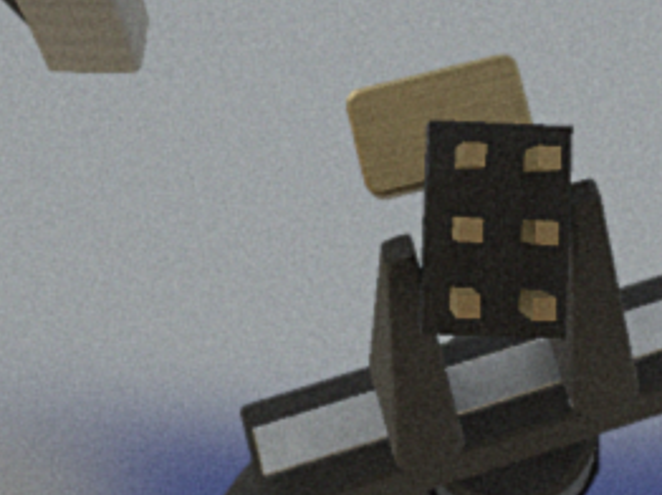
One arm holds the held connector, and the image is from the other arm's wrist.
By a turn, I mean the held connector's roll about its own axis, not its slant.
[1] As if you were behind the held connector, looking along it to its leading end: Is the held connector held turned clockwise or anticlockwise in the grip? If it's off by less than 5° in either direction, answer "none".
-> anticlockwise
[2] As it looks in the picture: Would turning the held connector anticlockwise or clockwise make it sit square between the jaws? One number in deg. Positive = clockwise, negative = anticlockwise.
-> -19
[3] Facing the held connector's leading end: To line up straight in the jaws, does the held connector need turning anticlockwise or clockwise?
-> anticlockwise
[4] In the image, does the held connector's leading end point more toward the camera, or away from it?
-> toward
